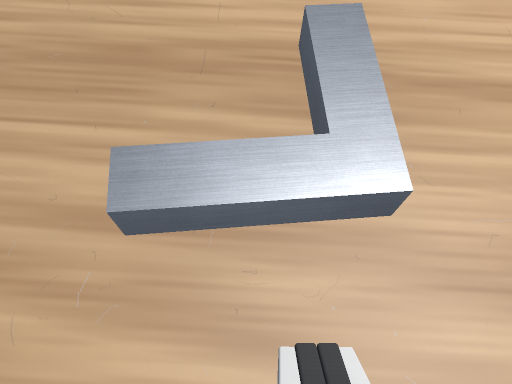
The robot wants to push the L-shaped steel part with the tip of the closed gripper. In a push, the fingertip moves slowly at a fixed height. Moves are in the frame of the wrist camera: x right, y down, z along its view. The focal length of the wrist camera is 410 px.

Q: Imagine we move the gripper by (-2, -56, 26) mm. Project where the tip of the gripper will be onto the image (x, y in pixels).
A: (298, 167)

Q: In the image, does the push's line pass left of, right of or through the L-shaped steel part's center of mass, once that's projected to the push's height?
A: Through it

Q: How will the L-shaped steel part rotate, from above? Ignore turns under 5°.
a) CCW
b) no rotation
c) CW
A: b
